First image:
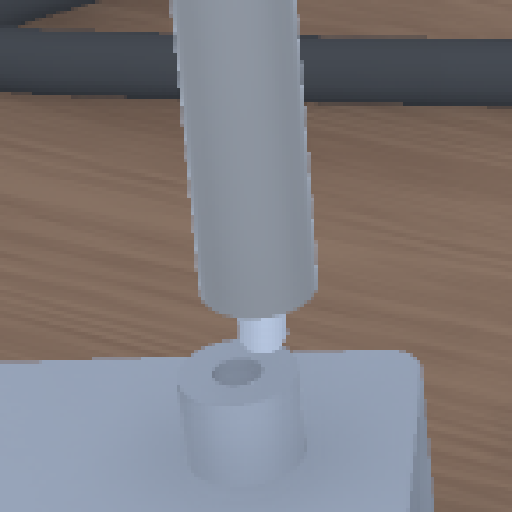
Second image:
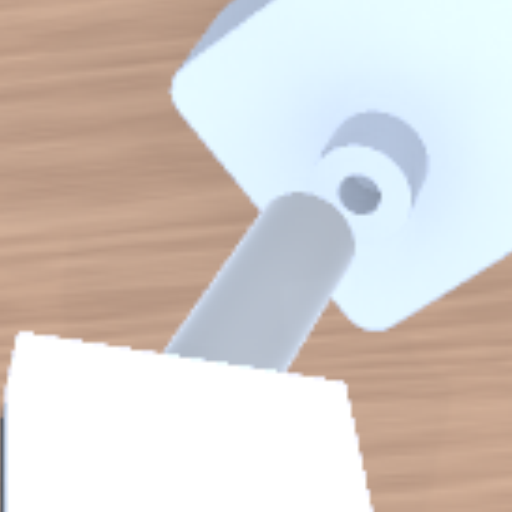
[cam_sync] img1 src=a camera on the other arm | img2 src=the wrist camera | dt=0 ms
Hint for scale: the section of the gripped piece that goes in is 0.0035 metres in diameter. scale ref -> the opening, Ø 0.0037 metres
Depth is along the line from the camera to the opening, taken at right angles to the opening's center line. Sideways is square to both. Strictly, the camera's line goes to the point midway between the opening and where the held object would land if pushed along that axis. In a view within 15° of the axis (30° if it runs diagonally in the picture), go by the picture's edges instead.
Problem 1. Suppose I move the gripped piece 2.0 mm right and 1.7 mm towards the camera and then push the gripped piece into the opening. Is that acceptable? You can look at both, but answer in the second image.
No. Tilt the gripped piece's rear end 2 deg right, pivoting on its leading end. Then make that move, and push it straight in.
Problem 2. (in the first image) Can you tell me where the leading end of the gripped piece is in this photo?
(263, 342)
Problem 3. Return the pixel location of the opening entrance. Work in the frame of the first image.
(237, 372)
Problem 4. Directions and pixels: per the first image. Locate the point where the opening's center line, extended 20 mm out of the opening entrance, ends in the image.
(209, 132)
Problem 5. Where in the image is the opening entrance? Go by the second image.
(359, 194)
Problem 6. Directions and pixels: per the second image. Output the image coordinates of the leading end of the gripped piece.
(321, 214)
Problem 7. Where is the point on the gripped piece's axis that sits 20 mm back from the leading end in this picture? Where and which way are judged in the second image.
(249, 326)
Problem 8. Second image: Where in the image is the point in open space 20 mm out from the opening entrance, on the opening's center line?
(300, 306)
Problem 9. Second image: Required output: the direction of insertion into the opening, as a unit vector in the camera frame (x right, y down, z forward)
[0.21, -0.57, 0.79]
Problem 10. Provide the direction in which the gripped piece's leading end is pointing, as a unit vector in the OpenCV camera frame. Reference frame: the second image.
[0.25, -0.56, 0.79]
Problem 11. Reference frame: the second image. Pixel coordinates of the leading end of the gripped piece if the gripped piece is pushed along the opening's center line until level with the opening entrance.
(330, 198)
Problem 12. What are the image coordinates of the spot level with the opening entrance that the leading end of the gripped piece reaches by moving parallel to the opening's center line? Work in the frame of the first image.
(267, 379)
